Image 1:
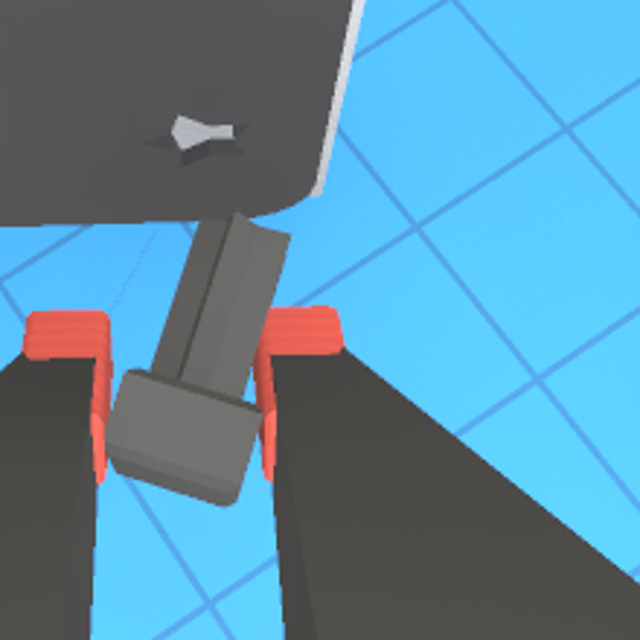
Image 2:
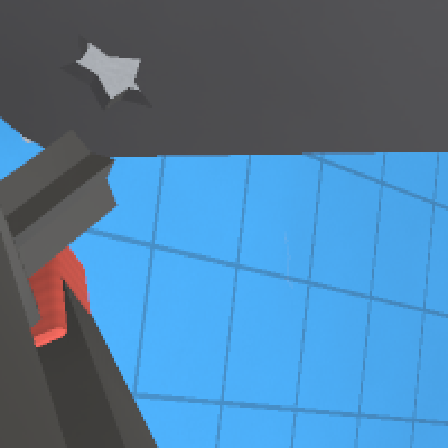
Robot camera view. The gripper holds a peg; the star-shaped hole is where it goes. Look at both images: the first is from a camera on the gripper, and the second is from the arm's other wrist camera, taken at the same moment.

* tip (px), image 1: (249, 233)
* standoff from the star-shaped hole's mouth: 11.0 mm

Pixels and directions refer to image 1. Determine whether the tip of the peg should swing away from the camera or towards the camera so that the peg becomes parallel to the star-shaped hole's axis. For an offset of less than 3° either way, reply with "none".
none

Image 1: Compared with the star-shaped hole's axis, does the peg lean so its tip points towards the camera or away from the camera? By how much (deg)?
towards, 0.1°
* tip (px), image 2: (85, 171)
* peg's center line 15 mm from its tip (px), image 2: (3, 233)
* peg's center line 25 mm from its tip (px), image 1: (177, 455)
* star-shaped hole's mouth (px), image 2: (106, 76)
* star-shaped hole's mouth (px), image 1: (199, 141)
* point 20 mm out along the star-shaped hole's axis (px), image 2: (24, 197)

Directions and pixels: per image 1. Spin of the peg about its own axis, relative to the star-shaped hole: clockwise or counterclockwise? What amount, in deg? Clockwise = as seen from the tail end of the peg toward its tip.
clockwise, 1.5°
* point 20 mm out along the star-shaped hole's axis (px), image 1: (203, 315)

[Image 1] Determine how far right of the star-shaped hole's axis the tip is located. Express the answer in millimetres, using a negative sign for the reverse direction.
5.1

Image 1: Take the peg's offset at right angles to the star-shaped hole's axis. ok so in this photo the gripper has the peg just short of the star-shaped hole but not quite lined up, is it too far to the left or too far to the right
too far to the right
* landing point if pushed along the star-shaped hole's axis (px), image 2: (127, 106)
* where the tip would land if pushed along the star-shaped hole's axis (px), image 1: (245, 139)

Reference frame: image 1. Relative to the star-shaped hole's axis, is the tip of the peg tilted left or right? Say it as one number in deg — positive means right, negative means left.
18.5

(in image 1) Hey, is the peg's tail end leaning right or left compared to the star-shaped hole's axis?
left
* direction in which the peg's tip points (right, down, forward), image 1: [0.31, -0.92, 0.25]
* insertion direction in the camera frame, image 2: [0.52, -0.72, 0.45]

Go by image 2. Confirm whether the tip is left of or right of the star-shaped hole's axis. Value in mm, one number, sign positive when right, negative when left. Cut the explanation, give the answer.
4.2
